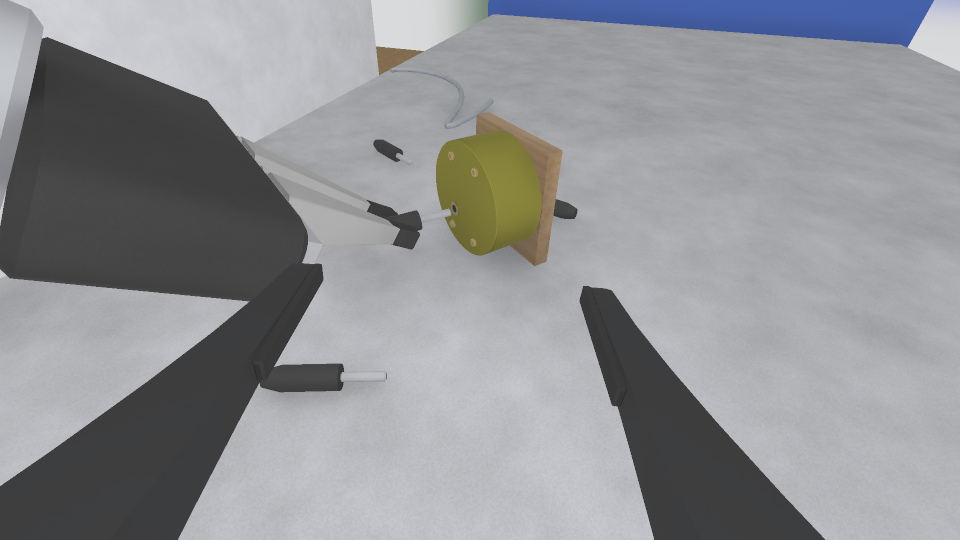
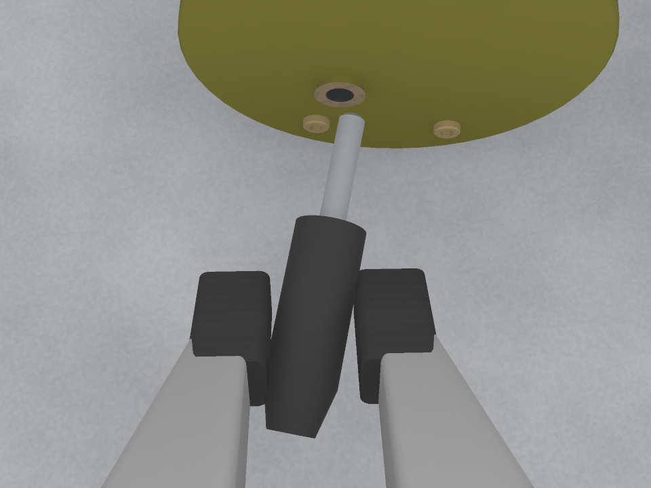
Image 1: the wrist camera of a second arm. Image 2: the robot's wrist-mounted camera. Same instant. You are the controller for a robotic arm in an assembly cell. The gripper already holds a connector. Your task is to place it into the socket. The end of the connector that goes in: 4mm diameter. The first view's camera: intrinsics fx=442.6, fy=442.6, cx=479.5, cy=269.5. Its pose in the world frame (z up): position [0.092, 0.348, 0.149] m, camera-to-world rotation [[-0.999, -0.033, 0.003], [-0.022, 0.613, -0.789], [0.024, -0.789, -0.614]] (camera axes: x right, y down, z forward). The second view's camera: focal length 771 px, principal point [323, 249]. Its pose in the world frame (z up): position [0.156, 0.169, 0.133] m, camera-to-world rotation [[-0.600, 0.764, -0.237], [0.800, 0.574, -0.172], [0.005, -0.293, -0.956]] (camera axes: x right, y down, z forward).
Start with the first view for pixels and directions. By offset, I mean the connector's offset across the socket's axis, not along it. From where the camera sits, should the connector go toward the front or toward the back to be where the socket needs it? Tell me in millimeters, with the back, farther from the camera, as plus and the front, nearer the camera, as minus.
+1.8 mm
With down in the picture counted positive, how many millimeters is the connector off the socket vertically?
1.1 mm
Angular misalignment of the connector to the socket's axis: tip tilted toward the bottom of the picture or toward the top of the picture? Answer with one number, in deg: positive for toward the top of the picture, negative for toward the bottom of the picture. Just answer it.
-2
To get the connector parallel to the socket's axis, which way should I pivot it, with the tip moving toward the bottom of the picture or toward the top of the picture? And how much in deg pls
2° up
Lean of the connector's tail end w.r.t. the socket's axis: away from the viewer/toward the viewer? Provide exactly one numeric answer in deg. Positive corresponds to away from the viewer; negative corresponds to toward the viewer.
8
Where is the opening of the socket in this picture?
[454, 208]
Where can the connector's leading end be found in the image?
[450, 212]
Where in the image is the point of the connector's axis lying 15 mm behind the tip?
[424, 218]
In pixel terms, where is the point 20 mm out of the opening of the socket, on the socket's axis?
[421, 218]
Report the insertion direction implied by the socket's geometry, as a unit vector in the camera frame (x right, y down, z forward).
[0.84, -0.32, 0.44]
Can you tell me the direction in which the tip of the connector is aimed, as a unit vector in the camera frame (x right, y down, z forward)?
[0.91, -0.28, 0.31]
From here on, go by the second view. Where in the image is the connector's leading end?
[352, 116]
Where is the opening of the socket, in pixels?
[339, 95]
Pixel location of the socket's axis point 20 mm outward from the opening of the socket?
[334, 216]
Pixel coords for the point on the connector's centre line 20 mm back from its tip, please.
[328, 240]
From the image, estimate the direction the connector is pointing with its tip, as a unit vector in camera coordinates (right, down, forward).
[0.19, -0.95, 0.24]
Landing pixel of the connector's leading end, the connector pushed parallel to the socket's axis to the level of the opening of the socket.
[353, 95]
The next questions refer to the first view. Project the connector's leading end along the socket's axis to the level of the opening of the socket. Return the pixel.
[456, 210]
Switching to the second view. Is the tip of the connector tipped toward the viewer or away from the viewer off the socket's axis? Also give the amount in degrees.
3° toward
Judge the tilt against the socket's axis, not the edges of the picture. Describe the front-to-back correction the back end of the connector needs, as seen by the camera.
Leaning toward the camera
